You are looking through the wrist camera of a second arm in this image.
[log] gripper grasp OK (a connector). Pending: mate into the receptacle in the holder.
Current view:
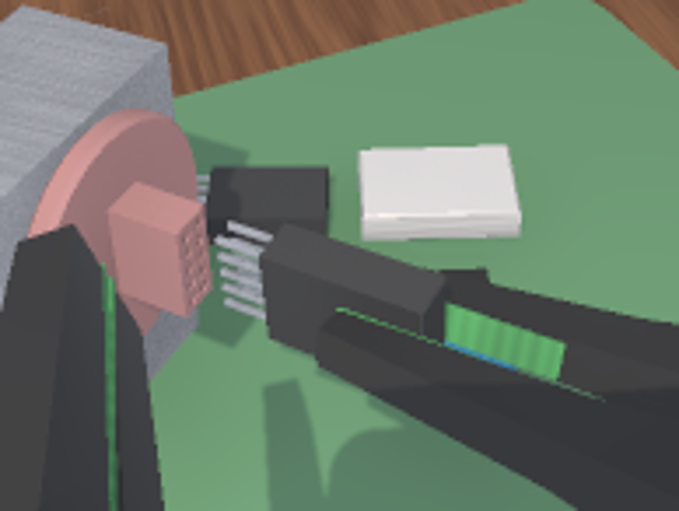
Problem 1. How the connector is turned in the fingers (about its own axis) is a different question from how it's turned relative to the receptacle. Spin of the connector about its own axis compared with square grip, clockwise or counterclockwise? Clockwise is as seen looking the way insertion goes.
counterclockwise

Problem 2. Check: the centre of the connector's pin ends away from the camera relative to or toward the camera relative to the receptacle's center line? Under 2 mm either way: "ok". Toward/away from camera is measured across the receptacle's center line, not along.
toward

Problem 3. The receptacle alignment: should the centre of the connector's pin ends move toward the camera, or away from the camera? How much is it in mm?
away, 9.8 mm

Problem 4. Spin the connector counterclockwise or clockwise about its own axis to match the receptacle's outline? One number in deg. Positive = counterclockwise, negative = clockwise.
-4
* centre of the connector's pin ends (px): (228, 264)
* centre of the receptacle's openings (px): (195, 262)
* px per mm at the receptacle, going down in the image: 5.9
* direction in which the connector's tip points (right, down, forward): [-0.81, -0.30, 0.51]
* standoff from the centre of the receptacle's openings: 10.3 mm
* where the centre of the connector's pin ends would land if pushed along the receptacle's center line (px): (173, 244)
